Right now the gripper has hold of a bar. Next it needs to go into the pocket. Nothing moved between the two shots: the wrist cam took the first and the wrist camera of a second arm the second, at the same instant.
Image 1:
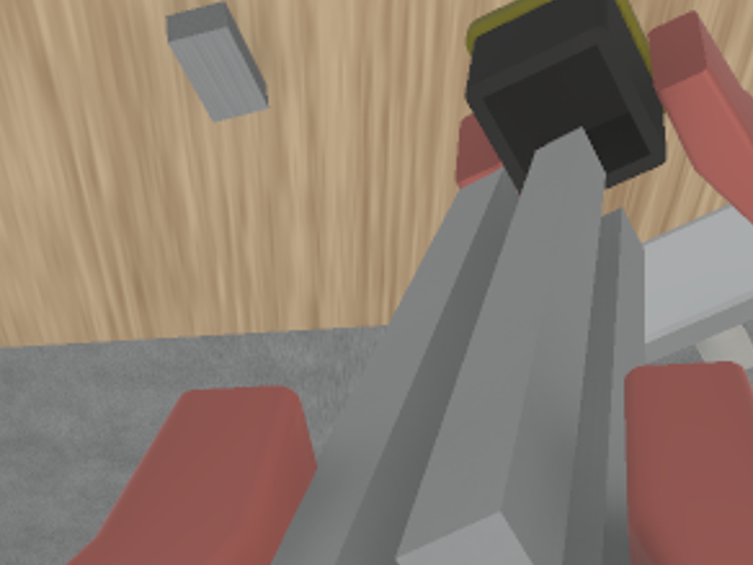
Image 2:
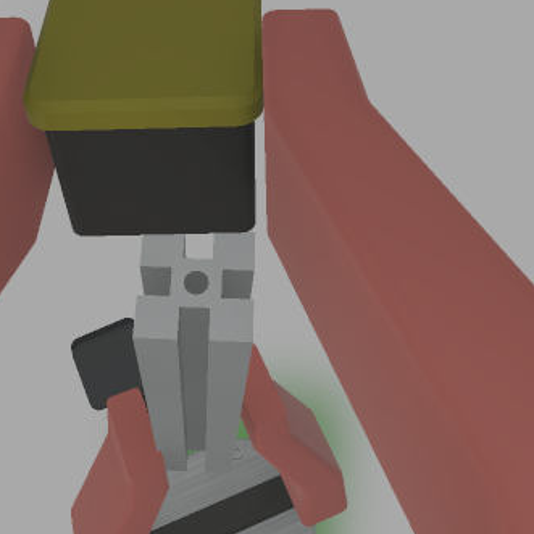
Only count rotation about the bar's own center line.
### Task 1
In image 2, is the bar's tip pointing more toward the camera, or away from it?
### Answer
Toward

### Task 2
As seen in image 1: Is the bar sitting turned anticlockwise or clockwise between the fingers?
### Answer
Anticlockwise

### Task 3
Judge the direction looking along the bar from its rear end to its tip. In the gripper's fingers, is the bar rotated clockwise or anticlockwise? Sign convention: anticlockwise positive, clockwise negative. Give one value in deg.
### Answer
23

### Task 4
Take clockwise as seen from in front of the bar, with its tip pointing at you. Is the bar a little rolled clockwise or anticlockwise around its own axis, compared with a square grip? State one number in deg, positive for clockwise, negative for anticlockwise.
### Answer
23
